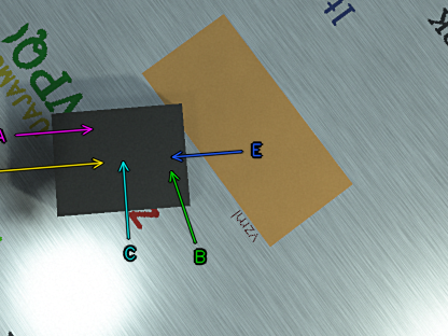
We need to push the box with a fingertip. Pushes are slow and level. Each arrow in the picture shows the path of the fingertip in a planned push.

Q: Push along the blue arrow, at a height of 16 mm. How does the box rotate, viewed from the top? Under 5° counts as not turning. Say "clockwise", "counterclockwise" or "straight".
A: straight

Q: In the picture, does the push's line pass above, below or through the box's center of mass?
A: Through it

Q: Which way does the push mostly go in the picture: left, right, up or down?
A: left

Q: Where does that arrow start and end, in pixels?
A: From (241, 151) to (172, 157)
